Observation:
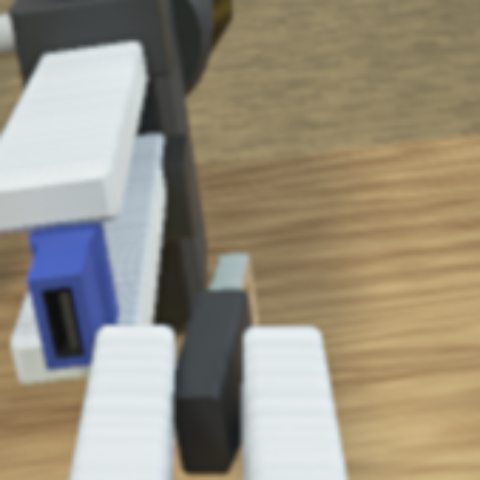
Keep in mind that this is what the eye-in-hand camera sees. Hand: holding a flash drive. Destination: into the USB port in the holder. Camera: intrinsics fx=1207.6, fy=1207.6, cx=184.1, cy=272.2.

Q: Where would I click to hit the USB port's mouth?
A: (63, 323)
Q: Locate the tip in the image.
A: (239, 288)
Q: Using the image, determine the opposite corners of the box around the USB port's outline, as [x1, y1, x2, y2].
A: [40, 285, 85, 360]
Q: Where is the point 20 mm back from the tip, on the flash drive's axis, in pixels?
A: (220, 360)
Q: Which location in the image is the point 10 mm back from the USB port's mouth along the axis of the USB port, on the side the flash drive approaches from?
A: (55, 353)
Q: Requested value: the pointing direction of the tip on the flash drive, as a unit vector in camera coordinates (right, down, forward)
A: [0.17, -0.49, 0.86]
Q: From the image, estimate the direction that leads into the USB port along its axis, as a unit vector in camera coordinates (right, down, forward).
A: [0.02, -0.41, 0.91]
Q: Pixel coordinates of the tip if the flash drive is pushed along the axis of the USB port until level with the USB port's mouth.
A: (239, 284)
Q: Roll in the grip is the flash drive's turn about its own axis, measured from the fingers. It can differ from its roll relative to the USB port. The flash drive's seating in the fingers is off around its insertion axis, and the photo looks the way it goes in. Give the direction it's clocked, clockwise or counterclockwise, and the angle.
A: counterclockwise, 8.2°
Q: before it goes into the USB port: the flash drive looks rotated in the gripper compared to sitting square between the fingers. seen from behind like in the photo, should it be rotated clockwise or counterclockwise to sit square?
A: clockwise
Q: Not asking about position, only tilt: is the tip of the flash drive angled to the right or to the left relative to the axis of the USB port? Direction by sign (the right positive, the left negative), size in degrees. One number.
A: 7.9
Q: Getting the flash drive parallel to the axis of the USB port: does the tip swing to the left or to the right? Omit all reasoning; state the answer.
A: Left
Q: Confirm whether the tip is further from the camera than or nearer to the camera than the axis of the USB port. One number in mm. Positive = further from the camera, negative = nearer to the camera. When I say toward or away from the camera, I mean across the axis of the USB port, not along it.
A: -10
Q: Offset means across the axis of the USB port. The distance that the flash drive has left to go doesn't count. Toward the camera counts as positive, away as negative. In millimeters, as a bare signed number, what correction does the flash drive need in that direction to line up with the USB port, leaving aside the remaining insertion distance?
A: -10
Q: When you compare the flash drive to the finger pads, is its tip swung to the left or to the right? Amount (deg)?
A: 8.6° right
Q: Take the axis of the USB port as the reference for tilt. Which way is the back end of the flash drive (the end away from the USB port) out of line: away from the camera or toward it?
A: Away from the camera
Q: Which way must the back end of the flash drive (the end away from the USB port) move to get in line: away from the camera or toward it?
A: Toward it
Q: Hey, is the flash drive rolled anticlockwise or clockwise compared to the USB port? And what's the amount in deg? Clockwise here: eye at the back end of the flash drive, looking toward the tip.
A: 0.4° clockwise
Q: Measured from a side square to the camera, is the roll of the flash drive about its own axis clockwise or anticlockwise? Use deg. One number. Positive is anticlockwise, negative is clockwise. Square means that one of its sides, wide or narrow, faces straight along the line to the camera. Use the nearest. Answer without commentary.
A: 19.9
